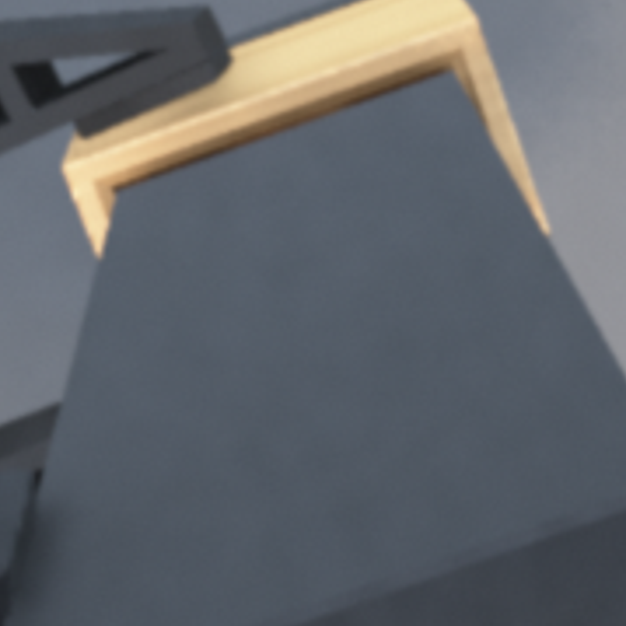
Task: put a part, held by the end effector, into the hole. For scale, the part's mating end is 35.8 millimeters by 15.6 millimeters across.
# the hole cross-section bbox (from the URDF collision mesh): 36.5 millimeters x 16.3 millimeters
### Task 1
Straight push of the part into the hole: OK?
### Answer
Yes. It's lined up and straight, so push it straight in.

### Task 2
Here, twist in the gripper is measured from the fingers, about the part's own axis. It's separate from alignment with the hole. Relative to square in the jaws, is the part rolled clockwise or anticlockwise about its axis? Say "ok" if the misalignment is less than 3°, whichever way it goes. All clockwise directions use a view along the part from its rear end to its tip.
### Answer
anticlockwise
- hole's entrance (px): (308, 202)
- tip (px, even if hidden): (310, 202)
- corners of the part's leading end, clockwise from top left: (123, 193), (449, 76), (496, 210), (174, 325)
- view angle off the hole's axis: 12°
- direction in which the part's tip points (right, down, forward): [-0.04, -0.26, 0.96]
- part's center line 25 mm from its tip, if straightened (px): (318, 259)
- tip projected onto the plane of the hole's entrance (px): (310, 201)
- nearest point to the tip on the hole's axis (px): (308, 202)
